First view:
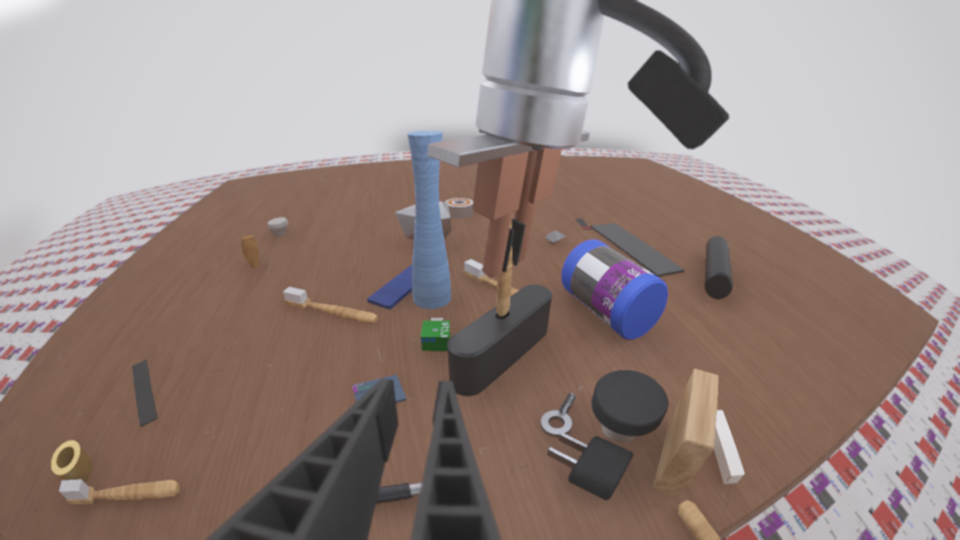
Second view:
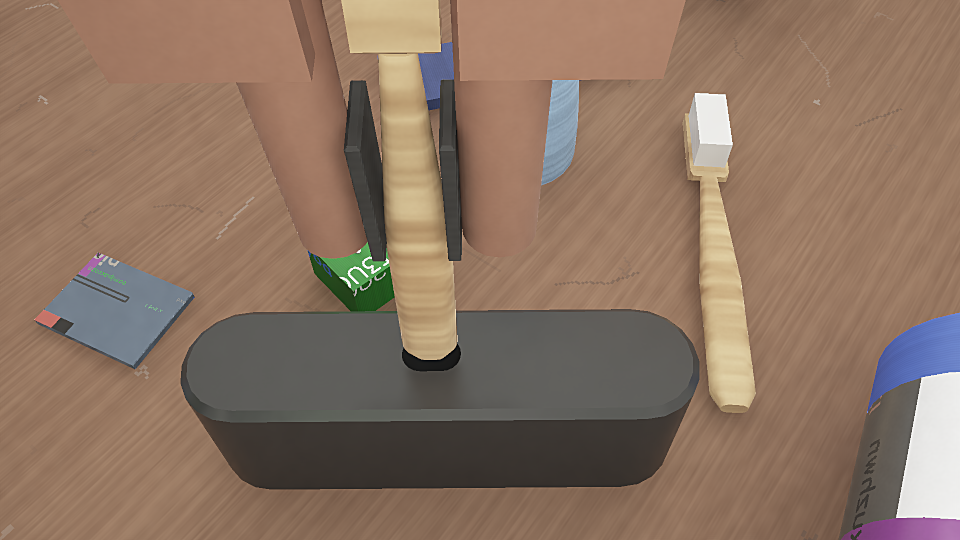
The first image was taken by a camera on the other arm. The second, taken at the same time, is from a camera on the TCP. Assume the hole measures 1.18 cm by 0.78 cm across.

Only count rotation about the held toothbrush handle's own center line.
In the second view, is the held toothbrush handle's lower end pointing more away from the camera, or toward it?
away
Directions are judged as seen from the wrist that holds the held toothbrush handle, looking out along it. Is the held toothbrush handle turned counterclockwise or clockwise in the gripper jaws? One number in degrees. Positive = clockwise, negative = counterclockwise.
0
